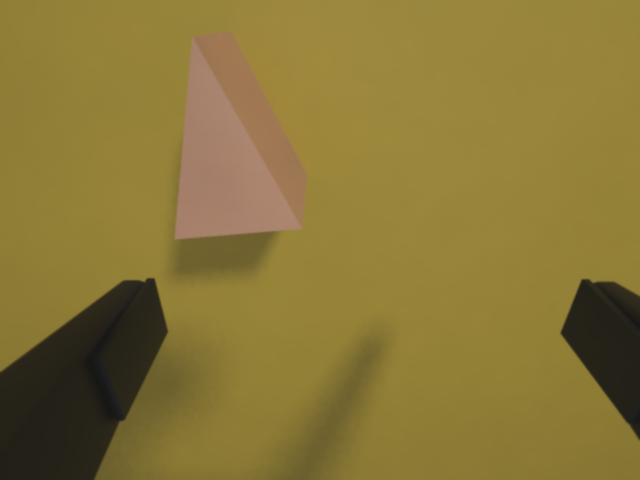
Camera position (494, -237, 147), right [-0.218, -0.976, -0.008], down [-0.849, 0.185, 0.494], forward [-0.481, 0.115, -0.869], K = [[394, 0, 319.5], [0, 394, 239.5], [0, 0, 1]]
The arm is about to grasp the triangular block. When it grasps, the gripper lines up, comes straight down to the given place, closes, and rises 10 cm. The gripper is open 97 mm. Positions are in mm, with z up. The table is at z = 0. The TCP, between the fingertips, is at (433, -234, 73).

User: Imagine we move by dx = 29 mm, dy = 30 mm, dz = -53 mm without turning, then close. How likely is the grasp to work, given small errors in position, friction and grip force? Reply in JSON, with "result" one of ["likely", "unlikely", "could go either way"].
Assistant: {"result": "likely"}
